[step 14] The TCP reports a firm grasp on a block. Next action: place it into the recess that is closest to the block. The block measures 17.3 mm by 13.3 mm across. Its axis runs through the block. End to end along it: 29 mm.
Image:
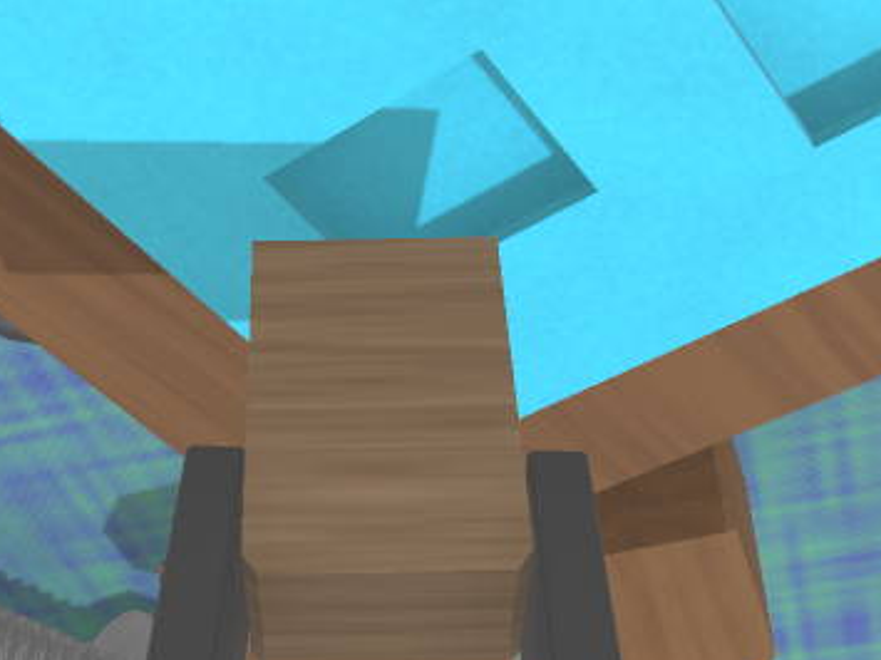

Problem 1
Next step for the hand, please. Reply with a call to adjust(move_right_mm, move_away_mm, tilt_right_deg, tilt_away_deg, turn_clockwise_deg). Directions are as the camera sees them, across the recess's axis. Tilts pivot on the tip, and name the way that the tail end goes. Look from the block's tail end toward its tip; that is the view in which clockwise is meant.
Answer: adjust(4.2, -0.2, -3, 0, -37)
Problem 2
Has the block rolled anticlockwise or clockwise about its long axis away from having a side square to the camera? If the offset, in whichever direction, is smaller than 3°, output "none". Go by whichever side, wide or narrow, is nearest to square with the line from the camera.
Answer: none
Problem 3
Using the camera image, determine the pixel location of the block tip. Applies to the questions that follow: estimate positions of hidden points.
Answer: (374, 297)
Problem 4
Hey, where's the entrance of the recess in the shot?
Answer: (430, 184)
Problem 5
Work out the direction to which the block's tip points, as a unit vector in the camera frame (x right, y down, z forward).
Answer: [-0.01, -0.75, 0.66]
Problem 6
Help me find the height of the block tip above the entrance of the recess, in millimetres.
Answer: 13
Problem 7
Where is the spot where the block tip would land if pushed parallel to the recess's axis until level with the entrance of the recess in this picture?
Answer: (376, 186)
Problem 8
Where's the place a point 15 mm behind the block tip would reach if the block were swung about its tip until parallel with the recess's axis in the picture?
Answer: (370, 454)
